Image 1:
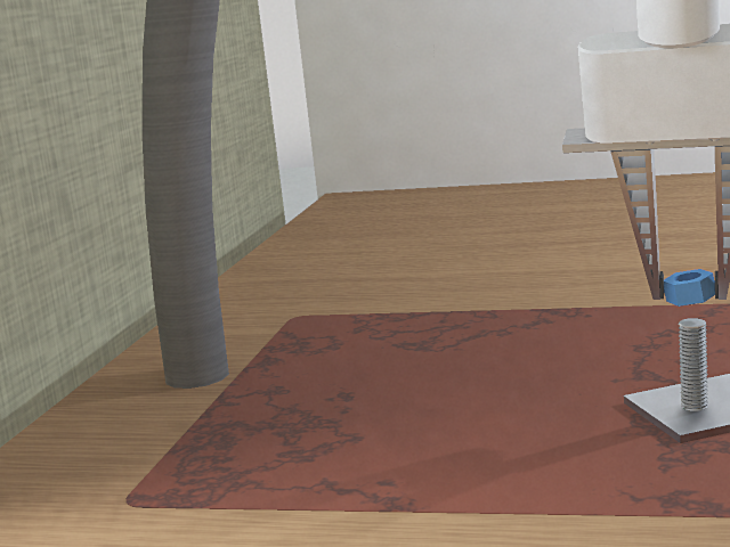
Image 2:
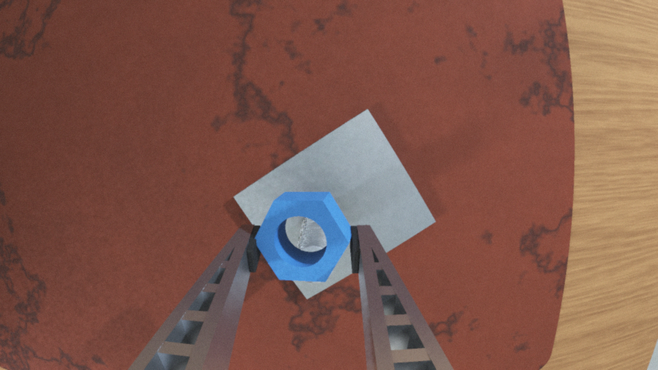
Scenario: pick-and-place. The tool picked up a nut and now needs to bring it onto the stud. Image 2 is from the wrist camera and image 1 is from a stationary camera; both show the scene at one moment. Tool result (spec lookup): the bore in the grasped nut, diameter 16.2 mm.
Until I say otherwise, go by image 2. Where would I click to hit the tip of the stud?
(313, 265)
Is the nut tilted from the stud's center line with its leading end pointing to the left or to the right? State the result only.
Right
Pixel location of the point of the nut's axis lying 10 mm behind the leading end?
(302, 238)
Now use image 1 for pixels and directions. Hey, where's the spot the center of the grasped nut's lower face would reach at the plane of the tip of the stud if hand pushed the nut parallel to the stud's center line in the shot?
(691, 313)
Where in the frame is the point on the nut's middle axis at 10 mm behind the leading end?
(688, 282)
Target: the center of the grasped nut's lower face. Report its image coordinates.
(691, 298)
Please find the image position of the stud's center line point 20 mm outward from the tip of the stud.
(691, 289)
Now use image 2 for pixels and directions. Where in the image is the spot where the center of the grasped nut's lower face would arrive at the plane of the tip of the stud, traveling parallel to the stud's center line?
(310, 221)
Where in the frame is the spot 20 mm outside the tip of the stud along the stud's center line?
(310, 289)
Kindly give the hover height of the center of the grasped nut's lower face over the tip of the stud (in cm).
0.95 cm
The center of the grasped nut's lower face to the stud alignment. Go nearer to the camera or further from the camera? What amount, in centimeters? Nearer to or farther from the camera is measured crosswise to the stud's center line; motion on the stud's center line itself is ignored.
Further, 1.69 cm
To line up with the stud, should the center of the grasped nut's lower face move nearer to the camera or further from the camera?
Further
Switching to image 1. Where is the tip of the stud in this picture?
(692, 322)
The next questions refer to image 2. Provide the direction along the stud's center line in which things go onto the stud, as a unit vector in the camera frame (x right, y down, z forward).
[0.00, -0.18, 0.98]
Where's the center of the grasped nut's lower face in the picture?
(308, 229)
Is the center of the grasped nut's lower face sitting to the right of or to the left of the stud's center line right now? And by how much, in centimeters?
Left, 0.34 cm
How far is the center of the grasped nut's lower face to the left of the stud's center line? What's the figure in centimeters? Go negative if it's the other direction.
+0.34
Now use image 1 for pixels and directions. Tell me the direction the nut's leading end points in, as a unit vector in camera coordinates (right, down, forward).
[0.24, 0.95, 0.22]
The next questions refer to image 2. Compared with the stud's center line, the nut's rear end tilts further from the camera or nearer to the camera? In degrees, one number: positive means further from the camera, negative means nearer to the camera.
+1.5
